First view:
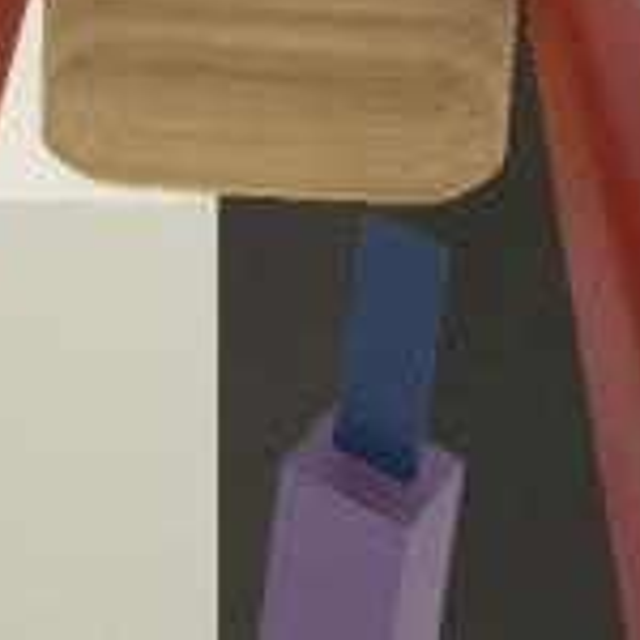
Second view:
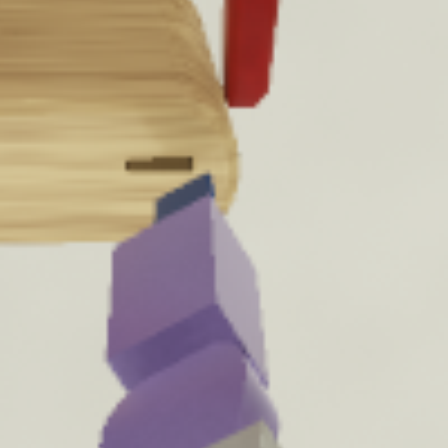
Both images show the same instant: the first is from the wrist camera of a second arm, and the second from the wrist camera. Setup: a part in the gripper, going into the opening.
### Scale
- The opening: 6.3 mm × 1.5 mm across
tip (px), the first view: (405, 232)
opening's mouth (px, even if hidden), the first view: (382, 154)
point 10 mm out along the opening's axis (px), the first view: (373, 299)
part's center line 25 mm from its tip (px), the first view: (357, 581)
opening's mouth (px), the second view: (160, 165)
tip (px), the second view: (183, 190)
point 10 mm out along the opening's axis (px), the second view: (167, 204)
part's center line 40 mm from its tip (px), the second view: (188, 385)
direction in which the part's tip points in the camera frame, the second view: [-0.03, -0.36, 0.93]
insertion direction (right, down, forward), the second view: [-0.09, -0.37, 0.92]
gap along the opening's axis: 6 mm
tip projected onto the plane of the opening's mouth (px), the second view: (179, 168)
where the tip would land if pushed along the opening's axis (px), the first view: (410, 152)
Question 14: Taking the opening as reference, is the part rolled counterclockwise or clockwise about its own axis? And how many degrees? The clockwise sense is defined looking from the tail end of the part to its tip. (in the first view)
counterclockwise, 30°
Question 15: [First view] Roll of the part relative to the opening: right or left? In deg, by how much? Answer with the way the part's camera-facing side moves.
left, 30°
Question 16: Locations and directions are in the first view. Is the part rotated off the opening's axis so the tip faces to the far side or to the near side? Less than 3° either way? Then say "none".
none
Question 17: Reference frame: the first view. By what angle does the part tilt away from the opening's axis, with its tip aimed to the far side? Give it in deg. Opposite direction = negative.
1
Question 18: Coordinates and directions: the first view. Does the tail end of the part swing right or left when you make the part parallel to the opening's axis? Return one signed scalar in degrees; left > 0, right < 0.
-4
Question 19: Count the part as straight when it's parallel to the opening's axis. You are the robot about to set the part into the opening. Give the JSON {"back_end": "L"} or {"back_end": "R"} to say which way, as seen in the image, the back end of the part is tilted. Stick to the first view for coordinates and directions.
{"back_end": "L"}
